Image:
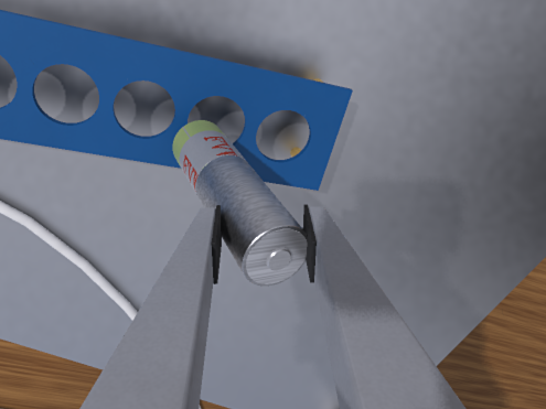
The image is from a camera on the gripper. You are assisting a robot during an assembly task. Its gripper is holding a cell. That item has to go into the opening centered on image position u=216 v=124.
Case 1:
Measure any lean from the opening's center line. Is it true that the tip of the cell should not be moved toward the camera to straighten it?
Yes

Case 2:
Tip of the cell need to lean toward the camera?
No

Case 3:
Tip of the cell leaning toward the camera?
Yes

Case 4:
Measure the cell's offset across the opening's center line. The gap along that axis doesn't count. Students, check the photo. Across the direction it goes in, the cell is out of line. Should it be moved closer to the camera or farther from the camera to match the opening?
Closer

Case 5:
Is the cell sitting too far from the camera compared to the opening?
Yes

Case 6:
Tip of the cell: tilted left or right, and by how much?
Left by 13°

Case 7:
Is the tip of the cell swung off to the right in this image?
No.

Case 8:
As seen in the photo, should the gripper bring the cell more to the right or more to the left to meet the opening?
It should bring it more to the right.

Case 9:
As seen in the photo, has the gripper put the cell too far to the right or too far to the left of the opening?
It has put it too far to the left.
